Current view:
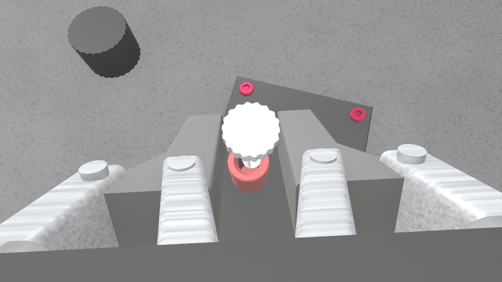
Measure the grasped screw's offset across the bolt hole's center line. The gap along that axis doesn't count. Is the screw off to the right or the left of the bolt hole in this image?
The right
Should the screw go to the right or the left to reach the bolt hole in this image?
The left
